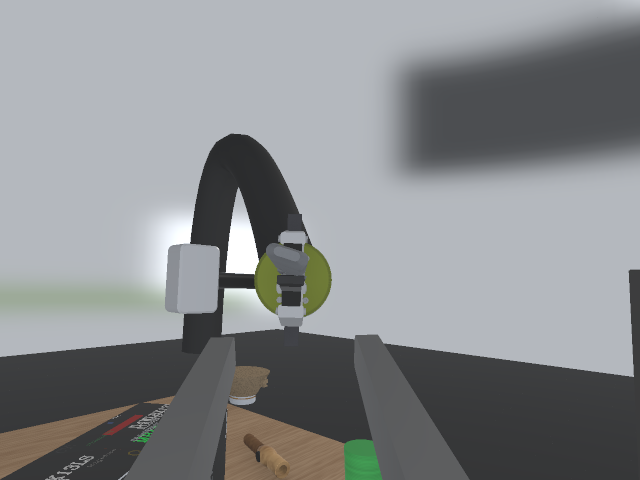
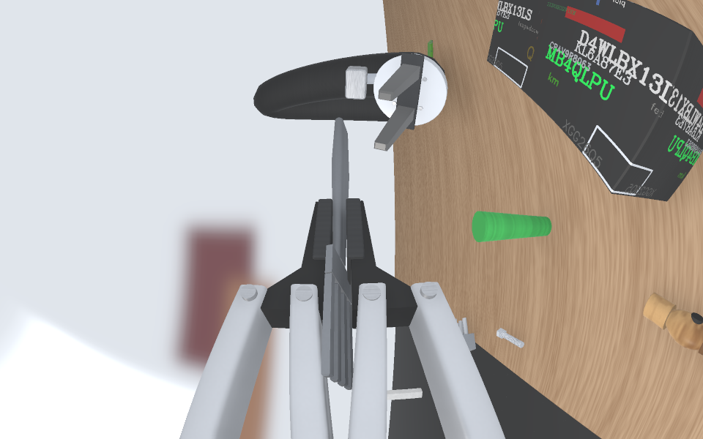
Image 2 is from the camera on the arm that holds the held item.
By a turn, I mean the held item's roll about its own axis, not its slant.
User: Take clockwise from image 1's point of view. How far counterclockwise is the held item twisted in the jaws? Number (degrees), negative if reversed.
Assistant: -16

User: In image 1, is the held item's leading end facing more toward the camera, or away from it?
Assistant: Toward

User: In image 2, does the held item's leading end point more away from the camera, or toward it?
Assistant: Away

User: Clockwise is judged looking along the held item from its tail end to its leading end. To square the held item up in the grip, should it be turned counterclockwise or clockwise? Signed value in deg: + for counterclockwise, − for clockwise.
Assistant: -16

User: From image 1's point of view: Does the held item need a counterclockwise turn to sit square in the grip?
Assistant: Yes
